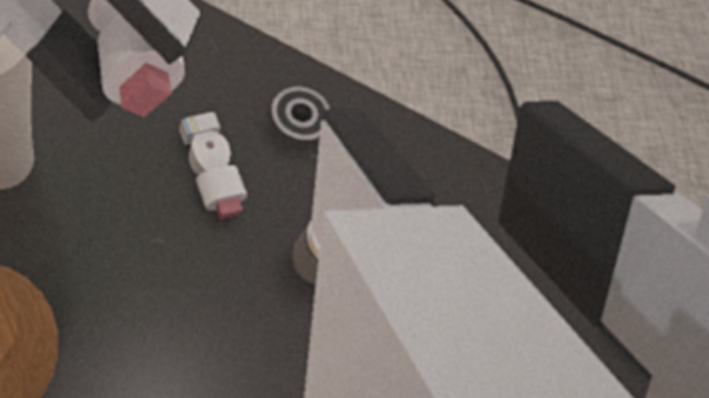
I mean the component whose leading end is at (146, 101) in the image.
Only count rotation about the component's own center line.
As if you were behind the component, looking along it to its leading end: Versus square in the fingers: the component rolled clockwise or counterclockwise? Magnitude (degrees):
6 degrees clockwise
